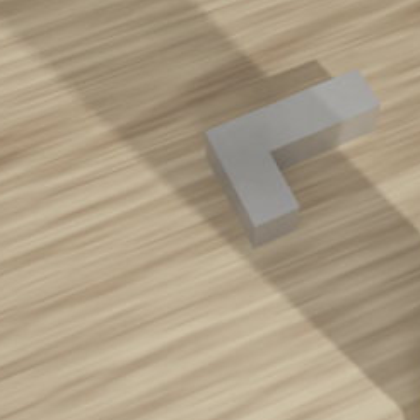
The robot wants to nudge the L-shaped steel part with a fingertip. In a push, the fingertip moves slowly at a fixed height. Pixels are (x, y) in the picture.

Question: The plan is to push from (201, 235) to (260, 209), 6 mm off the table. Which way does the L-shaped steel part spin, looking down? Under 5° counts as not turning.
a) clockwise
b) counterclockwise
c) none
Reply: b
